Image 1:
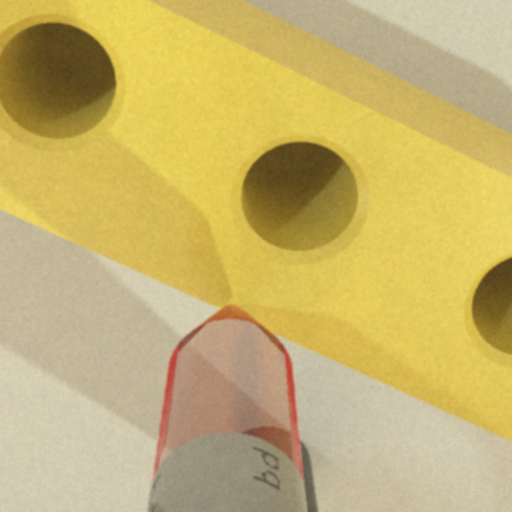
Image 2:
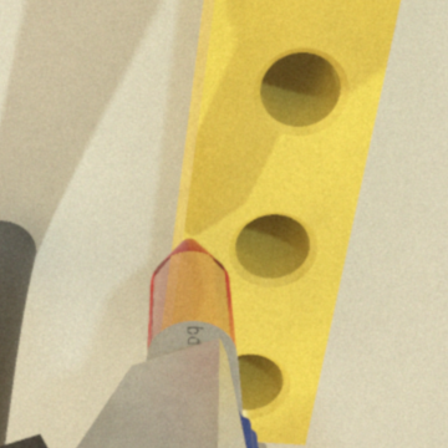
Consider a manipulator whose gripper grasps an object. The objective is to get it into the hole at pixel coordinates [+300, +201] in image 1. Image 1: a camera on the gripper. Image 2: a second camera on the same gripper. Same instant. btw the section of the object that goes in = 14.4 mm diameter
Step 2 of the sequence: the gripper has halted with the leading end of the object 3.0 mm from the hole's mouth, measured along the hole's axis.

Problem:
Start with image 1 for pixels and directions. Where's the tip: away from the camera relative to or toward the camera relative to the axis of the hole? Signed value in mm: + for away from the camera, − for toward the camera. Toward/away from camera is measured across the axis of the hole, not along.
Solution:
14

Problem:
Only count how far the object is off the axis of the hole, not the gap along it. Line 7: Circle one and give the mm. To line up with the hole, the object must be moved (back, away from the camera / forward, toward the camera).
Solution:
Forward, toward the camera, 14 mm

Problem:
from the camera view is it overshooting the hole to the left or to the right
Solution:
to the left

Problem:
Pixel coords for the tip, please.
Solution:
[231, 317]

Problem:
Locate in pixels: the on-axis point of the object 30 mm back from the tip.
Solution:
[228, 480]

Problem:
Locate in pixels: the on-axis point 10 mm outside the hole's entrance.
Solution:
[305, 235]

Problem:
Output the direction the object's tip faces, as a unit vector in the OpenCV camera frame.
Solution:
[0.00, -0.24, 0.97]

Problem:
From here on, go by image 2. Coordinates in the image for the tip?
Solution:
[189, 246]

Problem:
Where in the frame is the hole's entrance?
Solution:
[273, 250]

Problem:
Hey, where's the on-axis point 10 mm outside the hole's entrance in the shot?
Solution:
[278, 279]

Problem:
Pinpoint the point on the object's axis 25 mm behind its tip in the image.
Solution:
[191, 327]

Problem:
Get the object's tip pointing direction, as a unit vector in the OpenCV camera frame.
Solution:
[-0.05, -0.38, 0.92]

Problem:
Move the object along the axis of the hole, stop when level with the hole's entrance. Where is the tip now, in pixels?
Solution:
[189, 237]

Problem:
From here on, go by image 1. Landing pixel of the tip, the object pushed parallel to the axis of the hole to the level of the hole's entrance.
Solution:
[232, 305]
